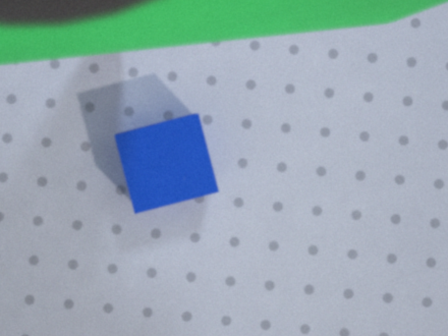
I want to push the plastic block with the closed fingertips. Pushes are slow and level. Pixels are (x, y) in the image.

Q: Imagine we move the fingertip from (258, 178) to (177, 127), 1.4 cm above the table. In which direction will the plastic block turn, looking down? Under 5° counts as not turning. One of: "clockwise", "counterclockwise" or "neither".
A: counterclockwise
